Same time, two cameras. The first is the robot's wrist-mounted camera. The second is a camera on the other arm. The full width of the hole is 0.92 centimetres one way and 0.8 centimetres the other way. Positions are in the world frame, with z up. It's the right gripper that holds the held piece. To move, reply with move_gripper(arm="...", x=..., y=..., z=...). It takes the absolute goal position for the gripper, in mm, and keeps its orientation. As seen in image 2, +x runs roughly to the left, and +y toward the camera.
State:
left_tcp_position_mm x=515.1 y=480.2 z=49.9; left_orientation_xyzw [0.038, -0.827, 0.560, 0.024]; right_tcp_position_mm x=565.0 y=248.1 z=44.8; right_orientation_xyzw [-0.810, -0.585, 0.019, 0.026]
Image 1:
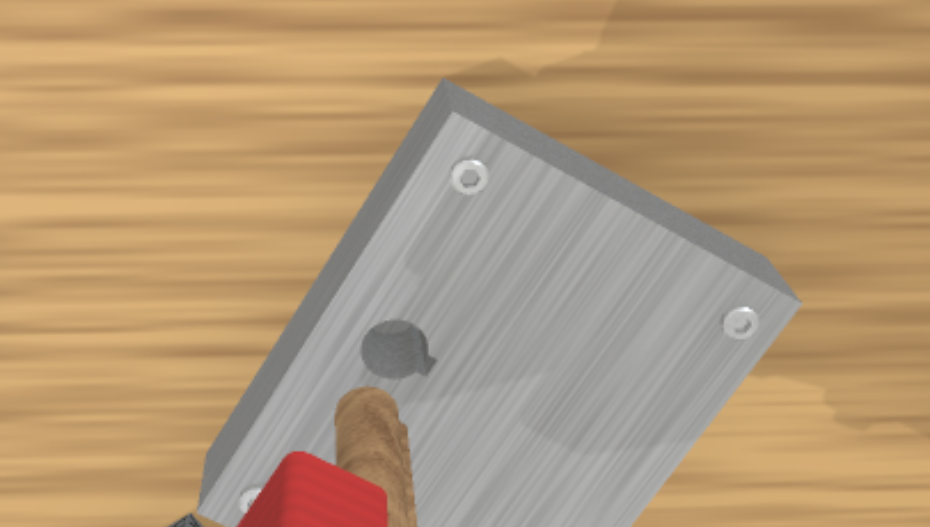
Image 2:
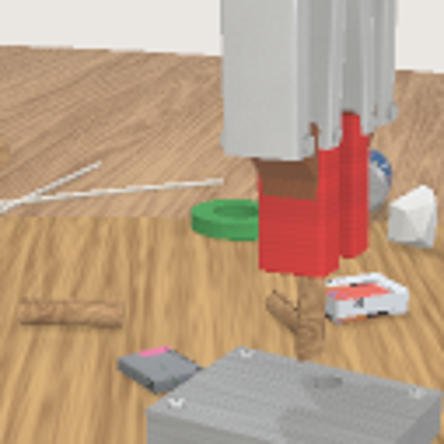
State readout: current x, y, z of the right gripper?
x=565.0 y=248.1 z=44.8
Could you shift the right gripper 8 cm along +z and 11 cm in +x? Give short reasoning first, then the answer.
Now at x=565.0 y=248.1 z=44.8
Move by x=110.0 y=0.0 z=80.0
x: 565.0 + 110.0 = 675.0
y: 248.1 + 0.0 = 248.1
z: 44.8 + 80.0 = 124.8
Final answer: move_gripper(arm="right", x=675.0, y=248.1, z=124.8)
